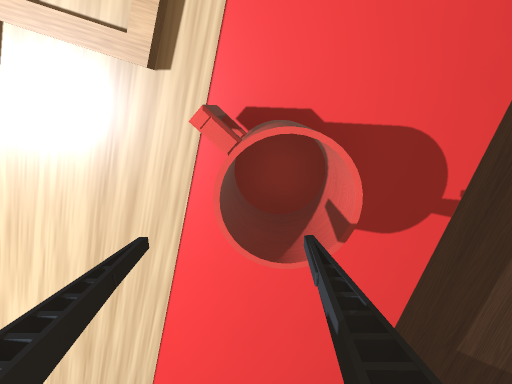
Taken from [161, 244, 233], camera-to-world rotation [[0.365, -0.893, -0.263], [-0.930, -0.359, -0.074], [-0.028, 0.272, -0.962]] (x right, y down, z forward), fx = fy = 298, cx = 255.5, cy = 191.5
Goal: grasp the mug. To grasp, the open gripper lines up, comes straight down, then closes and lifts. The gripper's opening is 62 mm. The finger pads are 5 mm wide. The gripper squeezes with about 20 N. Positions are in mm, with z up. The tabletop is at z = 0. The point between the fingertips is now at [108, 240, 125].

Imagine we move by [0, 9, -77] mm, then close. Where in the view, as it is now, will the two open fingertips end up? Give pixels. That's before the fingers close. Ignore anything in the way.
[179, 185] and [276, 184]

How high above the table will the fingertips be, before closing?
48 mm

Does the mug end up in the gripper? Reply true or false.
true
